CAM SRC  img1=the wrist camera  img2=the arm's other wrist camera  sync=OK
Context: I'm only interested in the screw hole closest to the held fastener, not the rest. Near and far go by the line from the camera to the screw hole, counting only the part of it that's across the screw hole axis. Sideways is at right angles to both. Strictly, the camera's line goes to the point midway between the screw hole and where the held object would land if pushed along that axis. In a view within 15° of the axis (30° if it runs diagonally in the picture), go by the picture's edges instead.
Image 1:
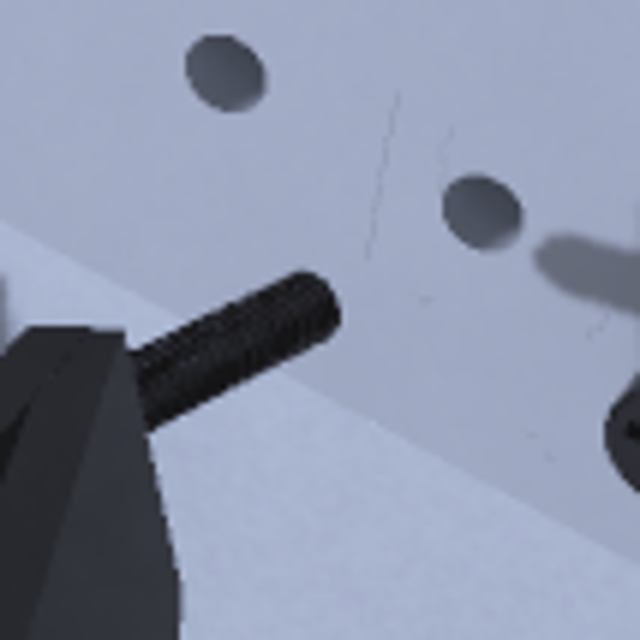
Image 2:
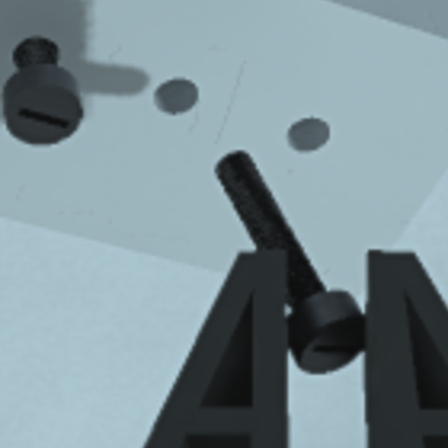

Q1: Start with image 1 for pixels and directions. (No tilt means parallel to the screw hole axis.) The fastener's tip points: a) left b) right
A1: b
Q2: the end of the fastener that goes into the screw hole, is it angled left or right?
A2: right
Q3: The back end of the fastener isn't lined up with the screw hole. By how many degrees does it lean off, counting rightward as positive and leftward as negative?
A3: -15°
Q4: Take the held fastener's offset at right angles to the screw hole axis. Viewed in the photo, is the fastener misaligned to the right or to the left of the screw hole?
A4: Left
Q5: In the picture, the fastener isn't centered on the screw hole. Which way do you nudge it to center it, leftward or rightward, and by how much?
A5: Rightward, 2.3 mm
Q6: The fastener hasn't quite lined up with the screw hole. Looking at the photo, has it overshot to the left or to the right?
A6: It has overshot to the left.
